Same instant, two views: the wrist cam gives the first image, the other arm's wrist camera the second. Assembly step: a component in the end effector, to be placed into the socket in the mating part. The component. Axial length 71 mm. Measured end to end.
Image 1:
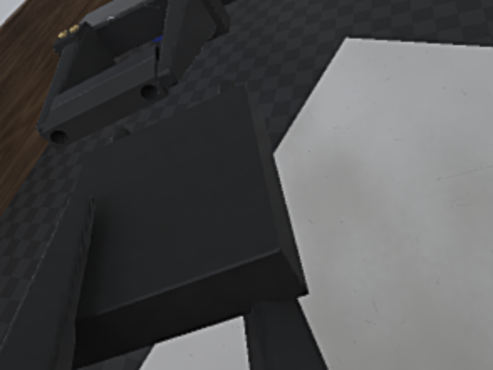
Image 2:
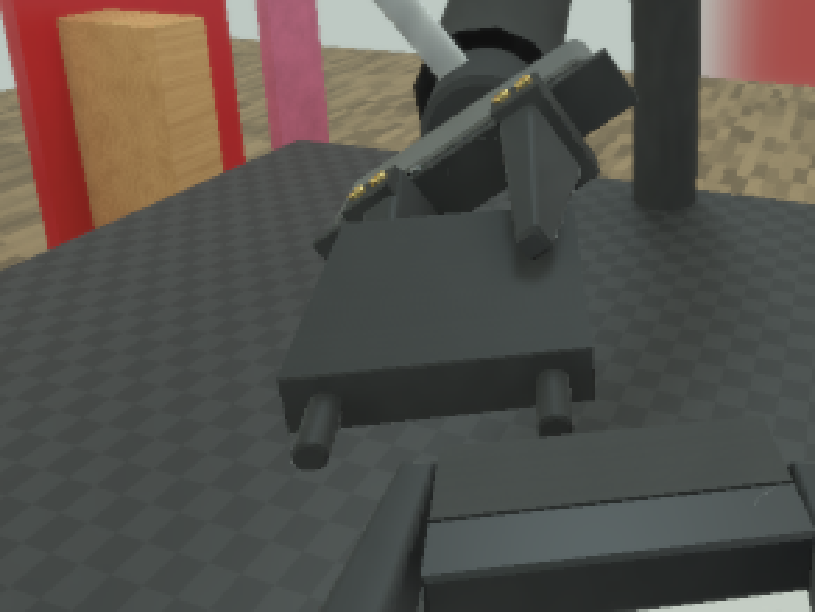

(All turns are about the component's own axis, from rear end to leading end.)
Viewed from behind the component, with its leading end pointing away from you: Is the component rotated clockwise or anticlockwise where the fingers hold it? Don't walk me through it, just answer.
Anticlockwise
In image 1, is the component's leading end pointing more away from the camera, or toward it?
Away
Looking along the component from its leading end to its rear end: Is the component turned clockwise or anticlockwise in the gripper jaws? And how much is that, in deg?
30° clockwise
